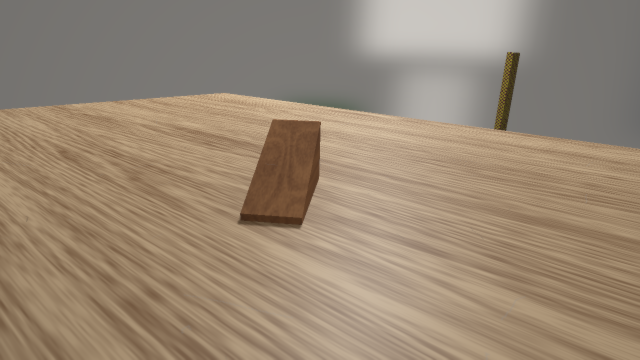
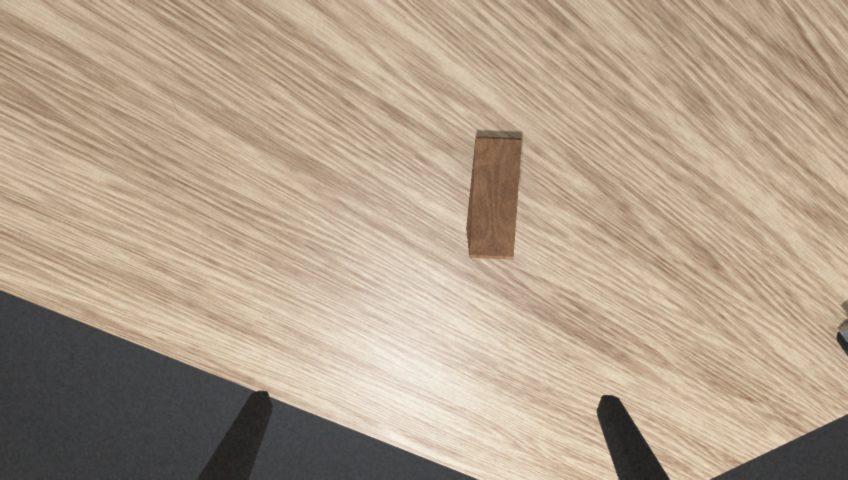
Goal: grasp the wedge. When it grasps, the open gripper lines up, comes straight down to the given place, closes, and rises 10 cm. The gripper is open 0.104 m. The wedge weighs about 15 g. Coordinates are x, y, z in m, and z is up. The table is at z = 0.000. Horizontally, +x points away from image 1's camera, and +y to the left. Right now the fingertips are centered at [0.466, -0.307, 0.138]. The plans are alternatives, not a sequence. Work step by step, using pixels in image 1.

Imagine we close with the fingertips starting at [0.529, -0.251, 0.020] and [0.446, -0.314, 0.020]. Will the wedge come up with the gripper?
Open fingertips: [257, 126] and [380, 167]
Their height above the table: 0.020 m
Way in: clear.
The fingers overlap it by 0.011 m from their tips.
They meet a corner or a slope.
That's too steep for friction to hold.
Answer: No

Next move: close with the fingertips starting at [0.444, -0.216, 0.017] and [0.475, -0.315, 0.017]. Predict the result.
Open fingertips: [139, 167] and [373, 154]
Their height above the table: 0.017 m
Way in: clear.
The fingers overlap it by 0.005 m from their tips.
They meet a corner or a slope.
That's too steep for friction to hold.
Answer: It slips out of the fingers as they lift.

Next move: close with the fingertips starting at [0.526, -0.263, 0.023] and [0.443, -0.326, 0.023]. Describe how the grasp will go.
Open fingertips: [278, 122] and [413, 162]
Their height above the table: 0.023 m
Way in: clear.
The fingers overlap it by 0.008 m from their tips.
They only catch its edge, so the first finger pushes it aside.
Answer: A finger catches its edge, and pushes it aside.

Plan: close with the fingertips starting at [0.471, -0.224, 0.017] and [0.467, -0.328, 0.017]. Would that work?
Open fingertips: [181, 153] and [402, 160]
Their height above the table: 0.017 m
Way in: clear.
The fingers overlap it by 0.008 m from their tips.
Width at the pads: 0.024 m
Once gripped, the pads press on it head-on.
Weight: about 15 g
Center of mass: [289, 169], 0.000 m horizontally from the middle of where it's gripped
The pads can hold that.
Answer: Yes.
